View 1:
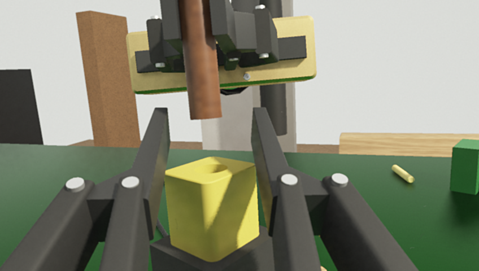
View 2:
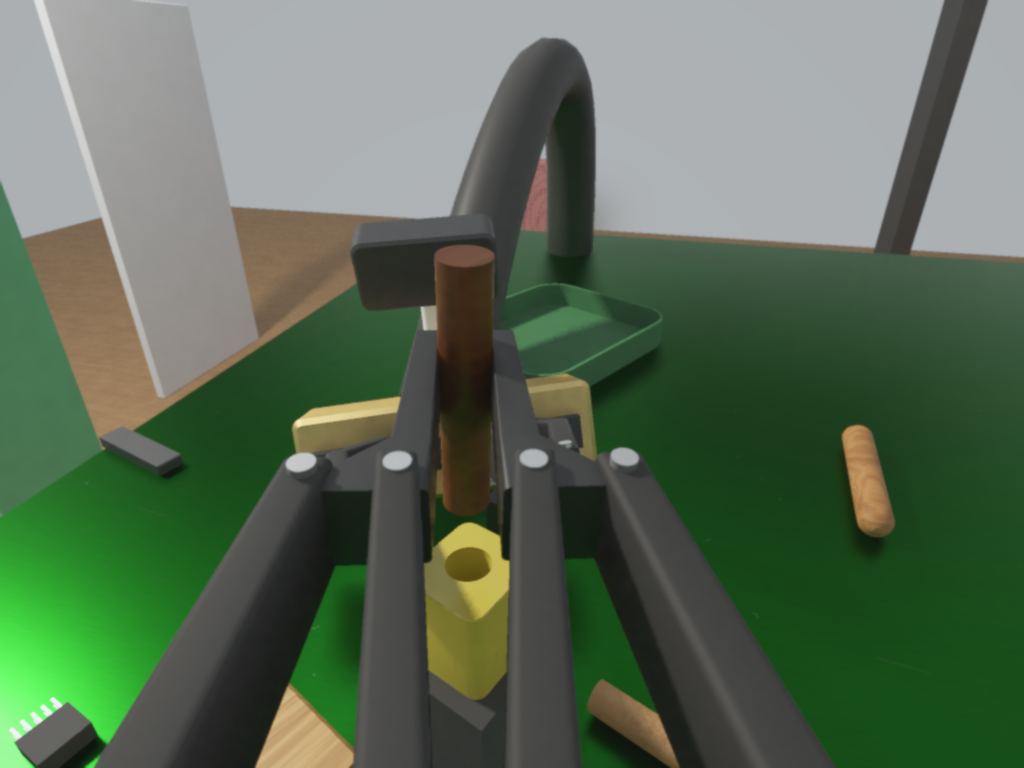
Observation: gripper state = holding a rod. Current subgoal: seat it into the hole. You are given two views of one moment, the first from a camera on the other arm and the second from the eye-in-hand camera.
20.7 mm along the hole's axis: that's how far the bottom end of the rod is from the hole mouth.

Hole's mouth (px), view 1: (211, 168)
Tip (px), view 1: (206, 118)
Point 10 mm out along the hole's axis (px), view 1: (209, 144)
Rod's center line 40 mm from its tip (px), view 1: (195, 10)
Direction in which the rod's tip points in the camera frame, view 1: [0.09, 0.99, 0.11]
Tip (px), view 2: (466, 499)
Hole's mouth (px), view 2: (468, 563)
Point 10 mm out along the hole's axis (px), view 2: (467, 536)
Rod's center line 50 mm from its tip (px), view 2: (465, 331)
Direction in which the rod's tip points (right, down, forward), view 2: [-0.03, 0.84, 0.54]
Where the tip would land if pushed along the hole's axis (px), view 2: (469, 557)
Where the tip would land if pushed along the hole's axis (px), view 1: (210, 170)

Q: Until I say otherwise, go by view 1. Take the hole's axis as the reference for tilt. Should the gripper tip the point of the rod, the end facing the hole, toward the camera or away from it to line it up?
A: Away from it

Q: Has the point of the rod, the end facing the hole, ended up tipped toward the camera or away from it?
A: Toward the camera

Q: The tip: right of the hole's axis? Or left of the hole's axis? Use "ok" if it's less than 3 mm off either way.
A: ok

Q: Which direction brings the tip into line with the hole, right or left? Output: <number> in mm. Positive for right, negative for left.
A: 0.4

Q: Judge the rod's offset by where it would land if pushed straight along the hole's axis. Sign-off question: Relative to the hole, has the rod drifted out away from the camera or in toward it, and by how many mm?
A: In toward the camera, 2.3 mm

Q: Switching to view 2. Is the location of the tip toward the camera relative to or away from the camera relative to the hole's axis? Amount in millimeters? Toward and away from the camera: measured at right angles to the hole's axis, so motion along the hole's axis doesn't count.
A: Away, 2.3 mm

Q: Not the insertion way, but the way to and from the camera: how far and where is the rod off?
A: 2.3 mm too far from the camera
